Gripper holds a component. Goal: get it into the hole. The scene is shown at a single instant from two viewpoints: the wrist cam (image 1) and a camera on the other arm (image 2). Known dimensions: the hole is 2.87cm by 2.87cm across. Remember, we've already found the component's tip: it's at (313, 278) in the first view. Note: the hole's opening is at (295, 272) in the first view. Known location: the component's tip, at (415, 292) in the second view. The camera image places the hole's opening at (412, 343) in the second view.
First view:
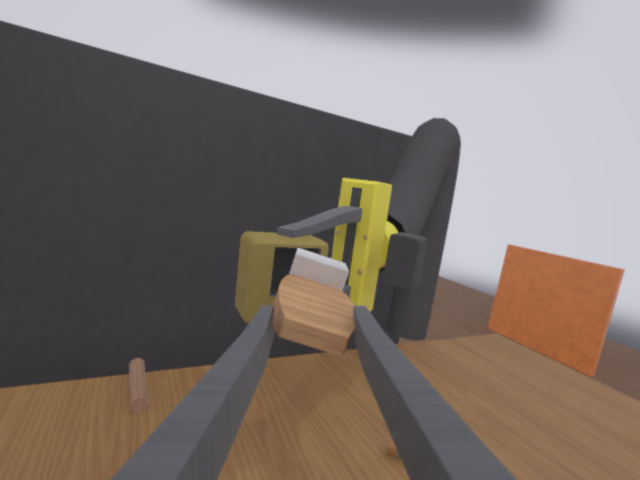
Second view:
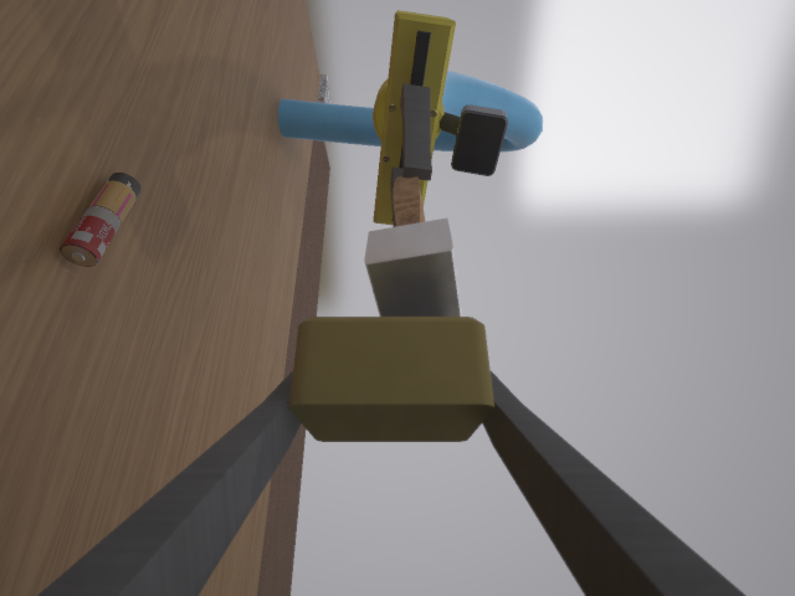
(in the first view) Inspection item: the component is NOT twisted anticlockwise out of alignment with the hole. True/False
True
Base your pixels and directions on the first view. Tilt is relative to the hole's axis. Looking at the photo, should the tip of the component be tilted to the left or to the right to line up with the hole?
To the left.
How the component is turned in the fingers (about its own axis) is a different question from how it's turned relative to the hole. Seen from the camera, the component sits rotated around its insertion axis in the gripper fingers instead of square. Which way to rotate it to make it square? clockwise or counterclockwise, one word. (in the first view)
counterclockwise
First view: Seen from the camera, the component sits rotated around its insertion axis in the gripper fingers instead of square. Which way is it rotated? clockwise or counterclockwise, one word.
clockwise
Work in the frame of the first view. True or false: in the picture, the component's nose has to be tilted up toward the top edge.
True
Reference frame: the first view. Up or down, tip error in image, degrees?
Down 5°
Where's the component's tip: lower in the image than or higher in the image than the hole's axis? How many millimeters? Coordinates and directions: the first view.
higher, 0.6 mm
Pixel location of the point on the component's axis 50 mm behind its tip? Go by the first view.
(313, 307)
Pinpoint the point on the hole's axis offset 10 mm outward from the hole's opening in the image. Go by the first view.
(302, 276)
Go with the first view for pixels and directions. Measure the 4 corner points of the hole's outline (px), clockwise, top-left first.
(276, 248), (319, 249), (314, 293), (271, 295)
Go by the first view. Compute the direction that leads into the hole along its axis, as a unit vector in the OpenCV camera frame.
[-0.43, -0.20, 0.88]
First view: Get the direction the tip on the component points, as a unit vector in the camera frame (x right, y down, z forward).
[0.00, -0.14, 0.99]
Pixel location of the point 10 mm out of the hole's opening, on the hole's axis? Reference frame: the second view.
(411, 315)
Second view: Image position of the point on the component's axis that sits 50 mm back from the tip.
(413, 225)
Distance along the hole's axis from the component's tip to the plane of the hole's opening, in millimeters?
16.5 mm
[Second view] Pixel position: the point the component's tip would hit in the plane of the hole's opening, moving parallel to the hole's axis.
(417, 338)
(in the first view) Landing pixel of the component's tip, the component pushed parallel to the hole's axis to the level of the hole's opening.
(302, 270)
